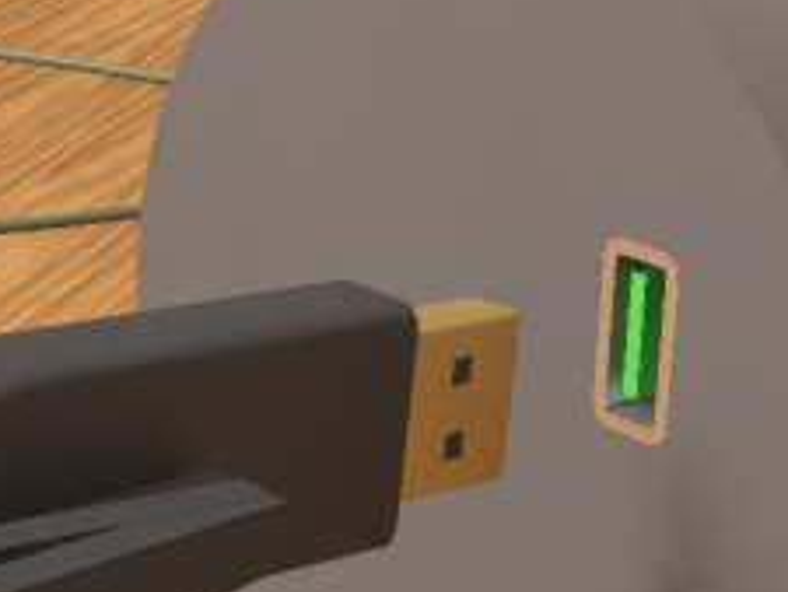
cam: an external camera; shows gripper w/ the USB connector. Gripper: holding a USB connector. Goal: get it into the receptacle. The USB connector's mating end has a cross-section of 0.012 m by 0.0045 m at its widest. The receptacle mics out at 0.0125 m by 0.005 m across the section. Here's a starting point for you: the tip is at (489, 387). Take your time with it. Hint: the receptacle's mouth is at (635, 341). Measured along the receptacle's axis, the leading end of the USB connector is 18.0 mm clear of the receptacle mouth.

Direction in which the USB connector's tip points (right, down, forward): [0.76, -0.07, 0.64]
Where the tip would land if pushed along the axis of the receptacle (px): (669, 342)
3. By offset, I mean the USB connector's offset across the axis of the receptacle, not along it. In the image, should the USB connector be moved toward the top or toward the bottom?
Top
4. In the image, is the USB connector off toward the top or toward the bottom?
Bottom
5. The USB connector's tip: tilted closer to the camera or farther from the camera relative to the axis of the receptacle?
Farther
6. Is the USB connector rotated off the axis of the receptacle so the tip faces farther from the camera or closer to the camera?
Farther
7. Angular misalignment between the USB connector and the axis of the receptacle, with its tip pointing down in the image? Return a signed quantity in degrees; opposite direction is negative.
2
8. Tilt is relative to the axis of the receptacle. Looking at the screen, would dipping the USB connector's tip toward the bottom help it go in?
No
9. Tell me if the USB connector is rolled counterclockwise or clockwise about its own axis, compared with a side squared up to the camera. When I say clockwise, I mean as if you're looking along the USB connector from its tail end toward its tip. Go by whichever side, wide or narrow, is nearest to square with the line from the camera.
Clockwise
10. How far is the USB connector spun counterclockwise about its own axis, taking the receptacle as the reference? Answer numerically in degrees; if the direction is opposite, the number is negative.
0
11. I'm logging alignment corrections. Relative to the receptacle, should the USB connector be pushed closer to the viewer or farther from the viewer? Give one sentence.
It should be pushed farther from the viewer.
